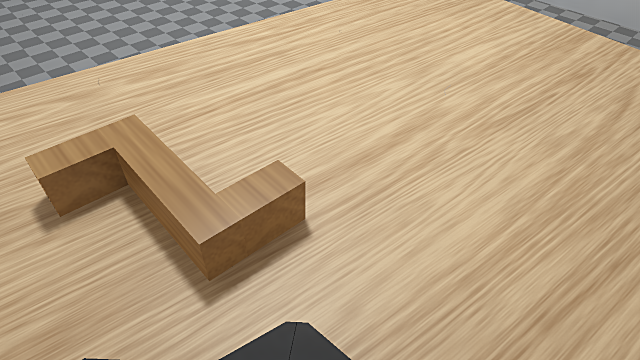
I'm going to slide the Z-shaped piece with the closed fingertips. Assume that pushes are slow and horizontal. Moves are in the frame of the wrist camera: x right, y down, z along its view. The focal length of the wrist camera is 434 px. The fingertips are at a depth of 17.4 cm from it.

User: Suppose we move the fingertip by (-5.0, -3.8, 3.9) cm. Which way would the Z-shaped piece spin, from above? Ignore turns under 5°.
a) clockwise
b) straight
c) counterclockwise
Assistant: b
